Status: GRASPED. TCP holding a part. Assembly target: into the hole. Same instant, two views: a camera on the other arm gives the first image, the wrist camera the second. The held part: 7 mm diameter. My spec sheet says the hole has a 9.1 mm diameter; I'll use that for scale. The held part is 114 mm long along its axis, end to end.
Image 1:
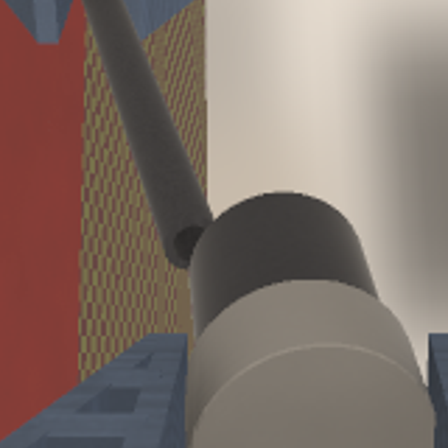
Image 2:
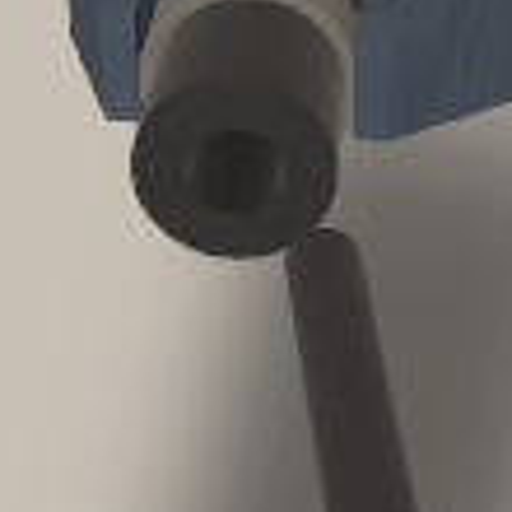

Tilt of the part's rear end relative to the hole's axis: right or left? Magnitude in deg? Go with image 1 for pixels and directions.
8° left
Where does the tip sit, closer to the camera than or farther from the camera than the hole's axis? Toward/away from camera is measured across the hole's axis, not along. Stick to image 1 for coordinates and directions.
farther
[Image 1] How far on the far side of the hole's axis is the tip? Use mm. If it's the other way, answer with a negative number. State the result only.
2
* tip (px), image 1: (192, 243)
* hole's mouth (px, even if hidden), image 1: (276, 269)
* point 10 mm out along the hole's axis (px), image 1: (266, 221)
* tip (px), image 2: (323, 261)
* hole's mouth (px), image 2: (234, 172)
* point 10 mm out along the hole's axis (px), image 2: (225, 223)
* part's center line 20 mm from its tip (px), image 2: (346, 382)
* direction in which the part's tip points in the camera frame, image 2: [-0.21, -0.46, 0.86]
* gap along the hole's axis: 11 mm
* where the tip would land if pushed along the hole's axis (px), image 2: (328, 201)
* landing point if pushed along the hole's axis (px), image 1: (197, 299)
